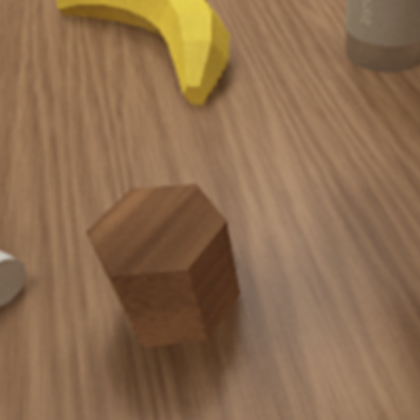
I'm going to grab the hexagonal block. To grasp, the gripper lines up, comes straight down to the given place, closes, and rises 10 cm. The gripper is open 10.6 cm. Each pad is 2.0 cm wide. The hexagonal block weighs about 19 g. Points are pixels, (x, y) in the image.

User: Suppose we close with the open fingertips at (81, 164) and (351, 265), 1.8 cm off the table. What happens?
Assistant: A finger catches its edge, and pushes it aside.
